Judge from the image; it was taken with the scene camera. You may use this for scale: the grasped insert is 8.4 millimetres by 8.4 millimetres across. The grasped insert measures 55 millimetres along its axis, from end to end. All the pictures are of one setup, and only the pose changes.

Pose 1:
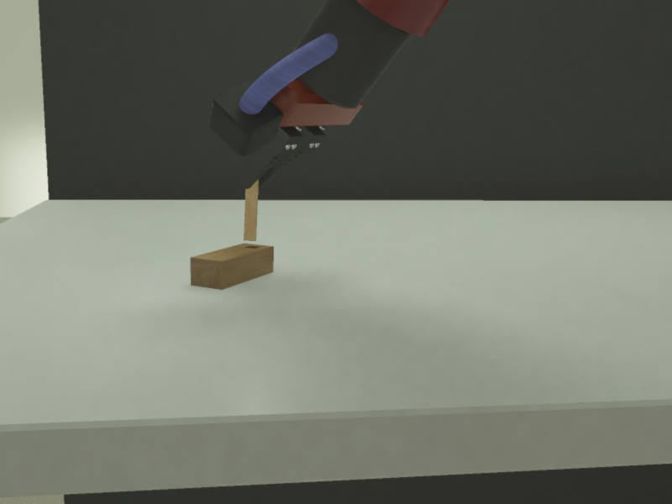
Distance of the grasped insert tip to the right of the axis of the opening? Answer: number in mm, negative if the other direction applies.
-2.0
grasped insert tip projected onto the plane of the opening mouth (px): (249,246)
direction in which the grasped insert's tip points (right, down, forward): [-0.04, 1.00, -0.01]

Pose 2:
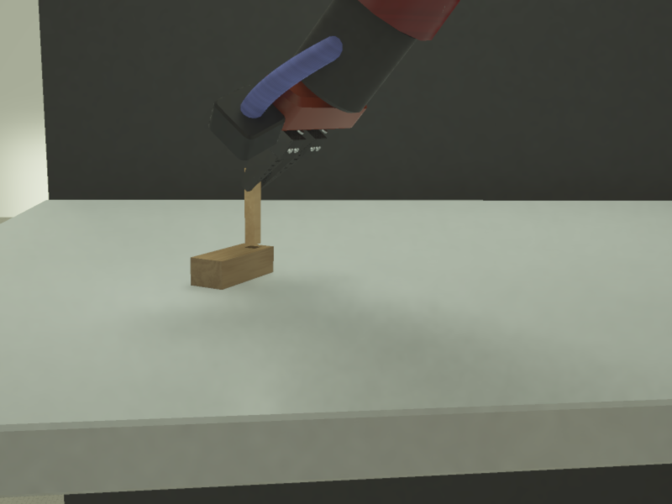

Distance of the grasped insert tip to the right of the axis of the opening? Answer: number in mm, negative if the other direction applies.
0.0
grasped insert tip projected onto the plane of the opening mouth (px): (252,247)
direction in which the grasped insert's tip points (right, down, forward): [-0.02, 0.98, 0.19]

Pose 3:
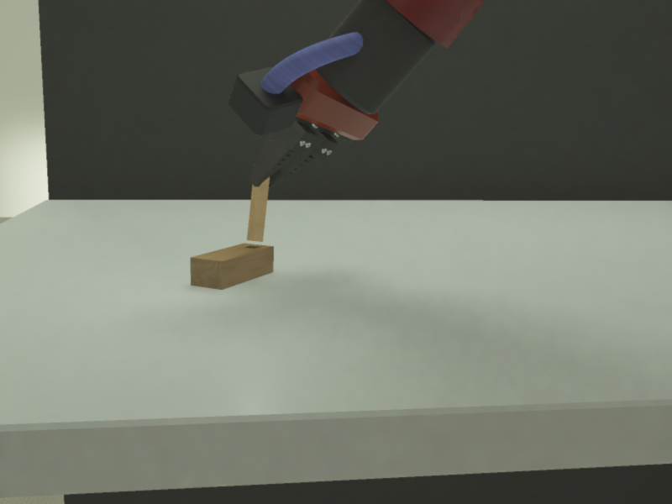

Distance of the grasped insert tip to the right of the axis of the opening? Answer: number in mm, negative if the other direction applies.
1.5
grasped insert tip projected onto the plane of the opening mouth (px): (254,247)
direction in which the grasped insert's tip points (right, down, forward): [-0.11, 0.99, 0.01]

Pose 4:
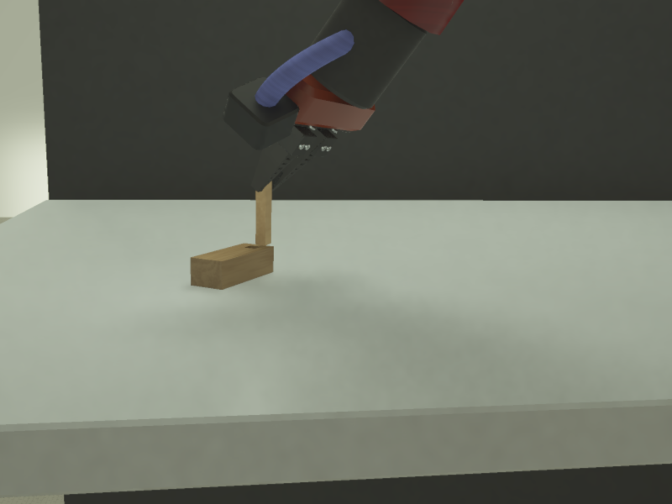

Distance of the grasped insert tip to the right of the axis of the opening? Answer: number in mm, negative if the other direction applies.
7.8
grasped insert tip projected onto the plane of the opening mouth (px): (263,246)
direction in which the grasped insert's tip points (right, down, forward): [-0.04, 0.96, 0.28]

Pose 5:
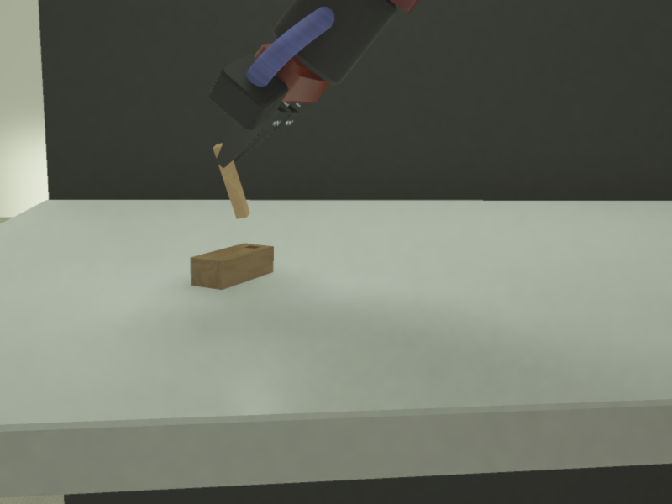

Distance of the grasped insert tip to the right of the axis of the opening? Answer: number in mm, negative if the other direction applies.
-6.7
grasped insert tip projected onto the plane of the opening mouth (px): (243,246)
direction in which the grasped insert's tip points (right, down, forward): [0.25, 0.88, 0.40]
